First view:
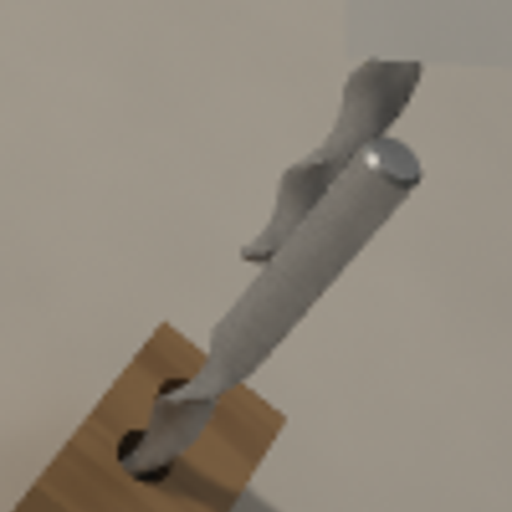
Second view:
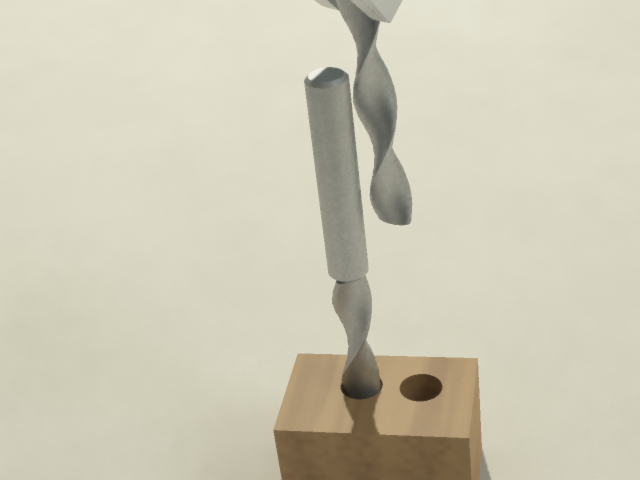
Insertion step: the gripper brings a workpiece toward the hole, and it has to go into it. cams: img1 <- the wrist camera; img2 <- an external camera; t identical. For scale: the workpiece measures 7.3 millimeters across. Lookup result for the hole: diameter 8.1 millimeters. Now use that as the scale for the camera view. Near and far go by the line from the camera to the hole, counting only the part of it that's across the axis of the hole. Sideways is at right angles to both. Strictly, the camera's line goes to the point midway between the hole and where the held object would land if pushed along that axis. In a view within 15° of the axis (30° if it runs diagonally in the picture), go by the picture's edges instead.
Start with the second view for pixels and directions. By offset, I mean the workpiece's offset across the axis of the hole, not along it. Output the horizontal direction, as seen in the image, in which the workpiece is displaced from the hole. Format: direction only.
left

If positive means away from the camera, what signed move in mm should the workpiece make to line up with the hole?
-5.1 mm

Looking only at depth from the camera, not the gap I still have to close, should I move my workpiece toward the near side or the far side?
Toward the near side.

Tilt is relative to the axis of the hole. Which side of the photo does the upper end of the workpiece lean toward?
The left.

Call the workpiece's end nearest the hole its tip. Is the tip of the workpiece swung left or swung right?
It's swung right.

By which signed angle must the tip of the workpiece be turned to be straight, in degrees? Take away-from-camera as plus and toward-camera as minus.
+3°

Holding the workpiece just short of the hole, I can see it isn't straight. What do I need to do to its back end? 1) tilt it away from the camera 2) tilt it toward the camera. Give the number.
2
